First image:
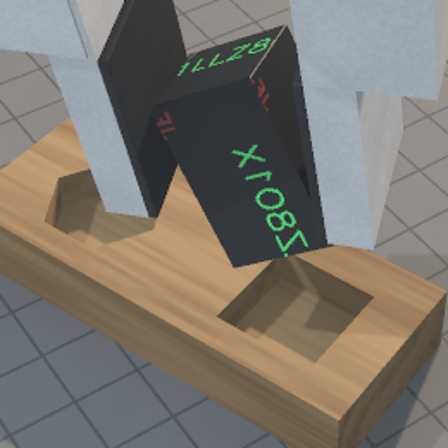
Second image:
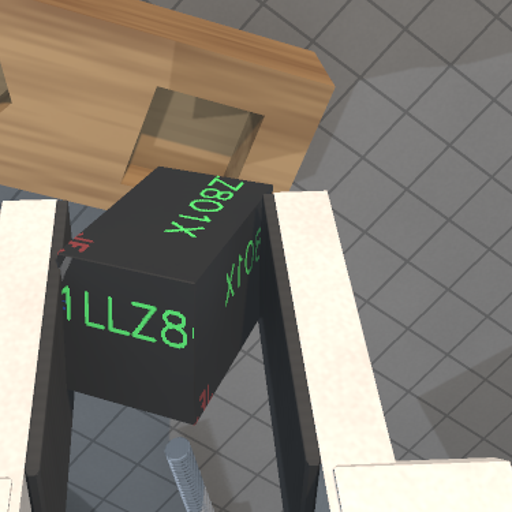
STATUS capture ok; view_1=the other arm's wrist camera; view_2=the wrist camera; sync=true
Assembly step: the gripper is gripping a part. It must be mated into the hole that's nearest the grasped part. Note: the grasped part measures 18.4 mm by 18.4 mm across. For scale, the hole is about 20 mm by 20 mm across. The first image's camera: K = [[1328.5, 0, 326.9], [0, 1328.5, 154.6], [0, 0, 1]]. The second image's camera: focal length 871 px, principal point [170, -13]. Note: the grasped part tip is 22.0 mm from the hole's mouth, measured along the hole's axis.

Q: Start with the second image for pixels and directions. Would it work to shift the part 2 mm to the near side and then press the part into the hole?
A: Not yet. Swing the part's rear end 26 degrees right and 16 degrees to the far side, pivoting on its tip. Twist it 21 degrees clockwise, as seen from its rear end. Then make that move, and guide it straight in.

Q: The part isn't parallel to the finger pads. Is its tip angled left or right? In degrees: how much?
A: Right, 24 degrees
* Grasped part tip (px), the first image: [299, 225]
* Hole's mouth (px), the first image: [295, 306]
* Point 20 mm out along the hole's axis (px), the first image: [296, 227]
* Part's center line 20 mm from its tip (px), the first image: [248, 123]
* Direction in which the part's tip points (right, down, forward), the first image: [0.40, 0.83, 0.39]
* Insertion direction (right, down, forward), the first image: [-0.02, 0.74, 0.67]
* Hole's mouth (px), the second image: [192, 149]
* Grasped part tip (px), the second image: [214, 231]
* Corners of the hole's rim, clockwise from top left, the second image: [156, 86], [264, 115], [225, 209], [120, 183]
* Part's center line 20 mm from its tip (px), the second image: [161, 294]
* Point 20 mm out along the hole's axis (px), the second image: [207, 216]
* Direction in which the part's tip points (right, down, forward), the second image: [0.40, -0.16, 0.90]
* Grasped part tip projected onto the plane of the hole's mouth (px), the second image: [196, 156]
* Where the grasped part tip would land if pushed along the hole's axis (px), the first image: [298, 313]

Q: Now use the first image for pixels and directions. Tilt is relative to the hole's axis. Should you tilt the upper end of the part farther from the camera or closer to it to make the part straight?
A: closer

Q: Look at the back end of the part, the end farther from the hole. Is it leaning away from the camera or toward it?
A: Away
